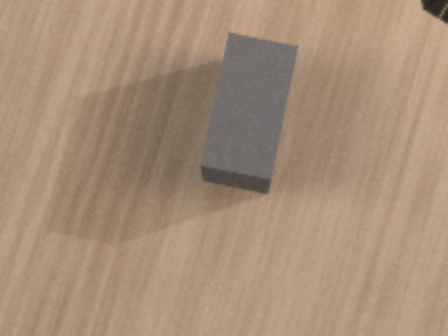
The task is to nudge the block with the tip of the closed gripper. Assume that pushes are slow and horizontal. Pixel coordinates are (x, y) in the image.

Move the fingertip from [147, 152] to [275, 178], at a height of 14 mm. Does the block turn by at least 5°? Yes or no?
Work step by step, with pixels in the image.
In the image, it goes mostly right.
The center of mass is at [248, 115].
The push's line passes below the center of mass.
Pushing right, below the center of mass, turns it counterclockwise.
Answer: Yes
